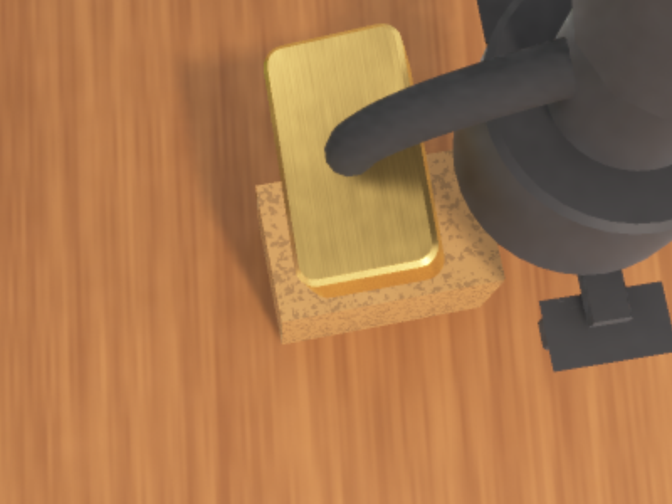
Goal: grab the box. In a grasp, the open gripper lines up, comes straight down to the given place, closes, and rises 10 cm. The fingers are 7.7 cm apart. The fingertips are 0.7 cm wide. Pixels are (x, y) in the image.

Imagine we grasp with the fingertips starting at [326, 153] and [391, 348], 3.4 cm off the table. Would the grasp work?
Yes
